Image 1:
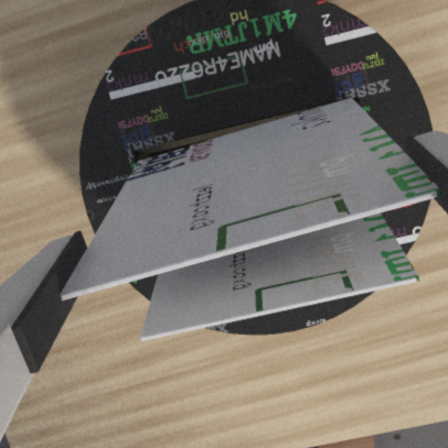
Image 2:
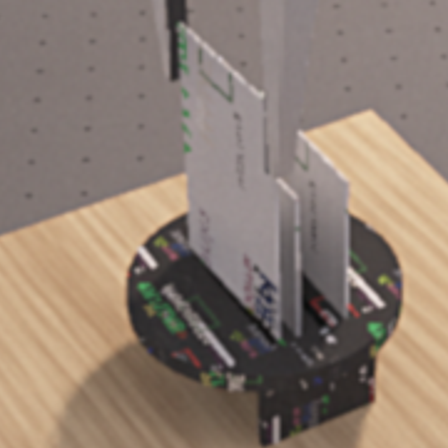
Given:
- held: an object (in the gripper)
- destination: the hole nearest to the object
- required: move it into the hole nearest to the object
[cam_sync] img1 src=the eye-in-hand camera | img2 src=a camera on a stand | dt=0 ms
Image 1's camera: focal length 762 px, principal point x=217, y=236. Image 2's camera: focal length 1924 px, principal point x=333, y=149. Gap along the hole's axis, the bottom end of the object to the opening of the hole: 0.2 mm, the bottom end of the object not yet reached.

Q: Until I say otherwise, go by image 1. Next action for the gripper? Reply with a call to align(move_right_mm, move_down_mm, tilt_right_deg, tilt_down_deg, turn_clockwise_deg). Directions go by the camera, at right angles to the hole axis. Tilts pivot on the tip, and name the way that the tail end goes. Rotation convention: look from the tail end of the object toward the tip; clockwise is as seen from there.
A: align(0.2, -0.3, 0, 0, 3)
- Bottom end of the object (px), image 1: x=243, y=131
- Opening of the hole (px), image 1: x=244, y=130
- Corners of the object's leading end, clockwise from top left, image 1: x=143, y=159, x=345, y=99, x=346, y=102, x=144, y=162
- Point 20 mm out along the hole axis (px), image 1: x=244, y=146
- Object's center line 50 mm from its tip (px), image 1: x=244, y=182
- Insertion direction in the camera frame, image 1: [0.03, -0.31, 0.95]
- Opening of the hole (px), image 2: x=232, y=291
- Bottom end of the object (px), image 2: x=233, y=291
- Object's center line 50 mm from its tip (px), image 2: x=229, y=164
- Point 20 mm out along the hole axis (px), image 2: x=230, y=242
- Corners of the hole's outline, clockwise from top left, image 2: x=188, y=244, x=195, y=241, x=279, y=341, x=271, y=344
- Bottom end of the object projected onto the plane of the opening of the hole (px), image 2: x=233, y=291
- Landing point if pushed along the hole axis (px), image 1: x=243, y=131
